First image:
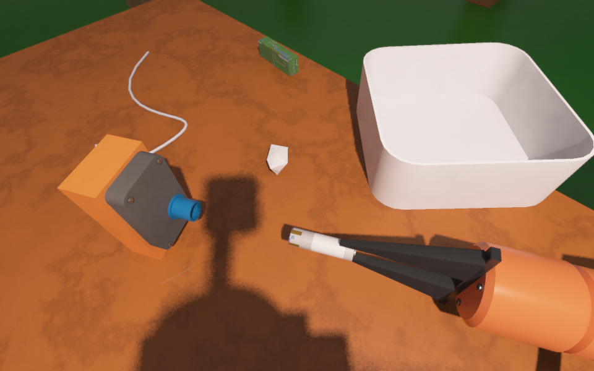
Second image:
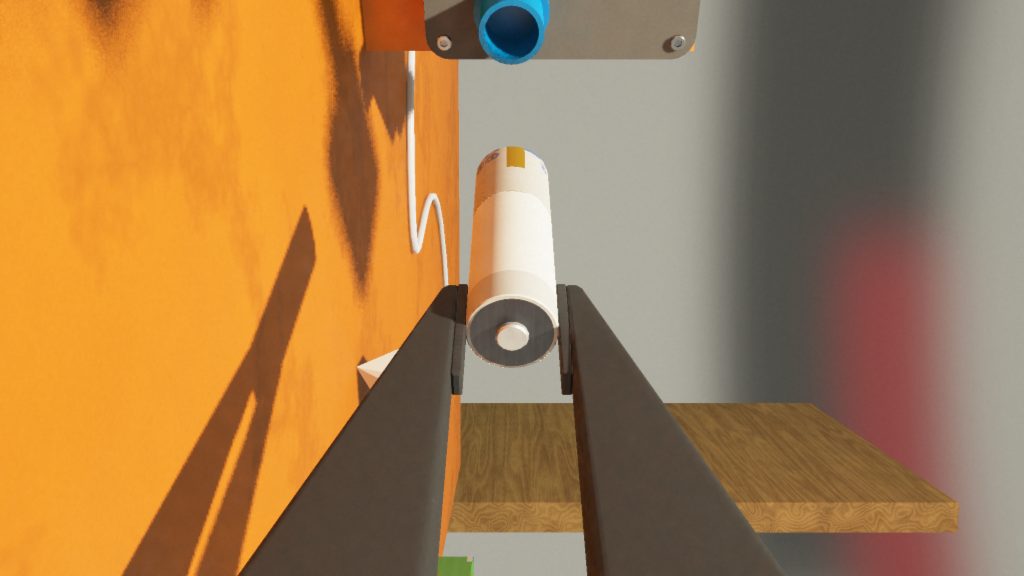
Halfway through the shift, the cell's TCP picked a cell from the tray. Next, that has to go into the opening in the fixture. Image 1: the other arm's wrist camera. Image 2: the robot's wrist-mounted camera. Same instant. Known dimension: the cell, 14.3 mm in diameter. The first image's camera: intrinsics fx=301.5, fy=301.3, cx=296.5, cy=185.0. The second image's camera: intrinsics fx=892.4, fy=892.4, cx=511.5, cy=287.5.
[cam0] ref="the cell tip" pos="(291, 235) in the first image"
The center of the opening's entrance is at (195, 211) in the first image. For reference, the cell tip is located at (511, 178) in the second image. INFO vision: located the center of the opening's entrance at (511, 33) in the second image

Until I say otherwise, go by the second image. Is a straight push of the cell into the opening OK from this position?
Yes. It's lined up and straight, so push it straight in.
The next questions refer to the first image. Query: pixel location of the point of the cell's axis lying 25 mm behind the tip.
(321, 243)
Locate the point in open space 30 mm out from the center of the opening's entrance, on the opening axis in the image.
(227, 219)
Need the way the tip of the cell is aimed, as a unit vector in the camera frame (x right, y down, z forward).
[-0.96, -0.21, 0.21]
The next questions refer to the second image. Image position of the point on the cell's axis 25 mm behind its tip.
(511, 245)
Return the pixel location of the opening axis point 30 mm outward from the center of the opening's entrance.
(511, 74)
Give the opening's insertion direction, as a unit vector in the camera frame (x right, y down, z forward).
[0.00, -0.57, 0.82]
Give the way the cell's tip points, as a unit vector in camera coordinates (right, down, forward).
[0.00, -0.57, 0.82]
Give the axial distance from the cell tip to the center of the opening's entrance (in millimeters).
85
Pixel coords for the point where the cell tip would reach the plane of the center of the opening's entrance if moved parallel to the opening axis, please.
(511, 32)
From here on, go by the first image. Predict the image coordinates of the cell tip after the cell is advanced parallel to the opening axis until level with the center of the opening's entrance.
(195, 211)
